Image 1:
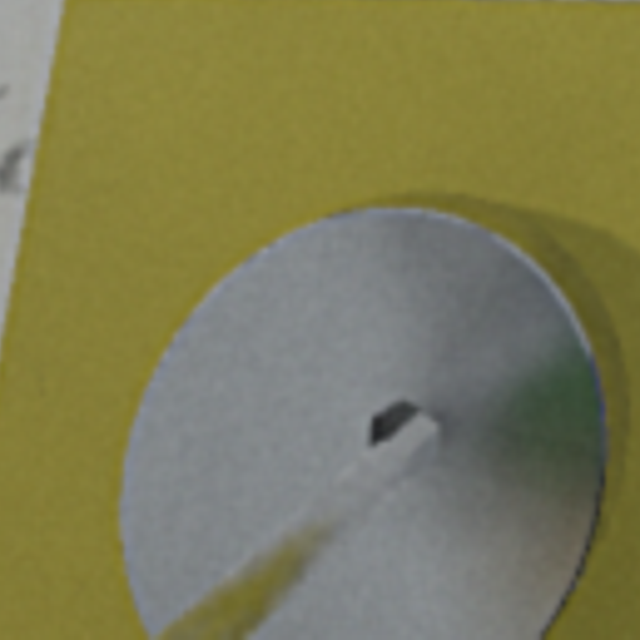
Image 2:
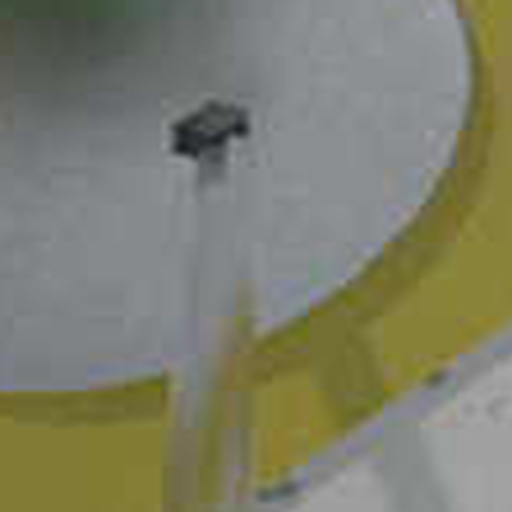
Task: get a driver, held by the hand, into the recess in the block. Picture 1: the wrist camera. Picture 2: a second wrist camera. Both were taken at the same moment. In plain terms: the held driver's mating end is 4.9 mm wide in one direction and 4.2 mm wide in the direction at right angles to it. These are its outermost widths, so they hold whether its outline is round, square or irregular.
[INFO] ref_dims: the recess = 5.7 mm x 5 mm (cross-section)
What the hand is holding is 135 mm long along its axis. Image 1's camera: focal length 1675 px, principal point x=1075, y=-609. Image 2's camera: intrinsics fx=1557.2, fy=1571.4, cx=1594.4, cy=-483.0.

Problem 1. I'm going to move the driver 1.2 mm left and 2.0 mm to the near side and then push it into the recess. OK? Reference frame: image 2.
Yes. It's already straight, so go ahead.
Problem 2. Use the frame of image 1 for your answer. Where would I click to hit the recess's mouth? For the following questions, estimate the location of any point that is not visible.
x=398, y=434
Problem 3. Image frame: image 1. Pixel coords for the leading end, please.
x=418, y=438
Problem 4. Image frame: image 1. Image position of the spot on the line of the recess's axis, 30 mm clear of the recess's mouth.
x=272, y=544
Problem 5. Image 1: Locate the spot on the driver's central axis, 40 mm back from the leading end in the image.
x=245, y=599
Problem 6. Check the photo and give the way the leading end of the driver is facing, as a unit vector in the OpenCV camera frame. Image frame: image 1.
[-0.04, 0.29, 0.96]
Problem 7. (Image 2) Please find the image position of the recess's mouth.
x=211, y=134
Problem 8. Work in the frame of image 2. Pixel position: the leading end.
x=226, y=157
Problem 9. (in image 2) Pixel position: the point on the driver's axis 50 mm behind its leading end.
x=207, y=481
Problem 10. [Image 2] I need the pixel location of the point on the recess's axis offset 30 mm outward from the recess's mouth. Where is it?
x=198, y=299
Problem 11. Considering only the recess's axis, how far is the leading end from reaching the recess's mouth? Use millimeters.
1.0 mm
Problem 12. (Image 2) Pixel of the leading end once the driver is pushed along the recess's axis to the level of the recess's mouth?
x=227, y=153
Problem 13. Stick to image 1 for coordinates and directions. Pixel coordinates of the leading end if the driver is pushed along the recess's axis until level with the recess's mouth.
x=421, y=435
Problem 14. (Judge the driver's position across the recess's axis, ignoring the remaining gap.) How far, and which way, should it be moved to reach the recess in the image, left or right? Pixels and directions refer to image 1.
2.4 mm left
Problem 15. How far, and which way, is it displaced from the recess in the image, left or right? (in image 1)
2.4 mm right
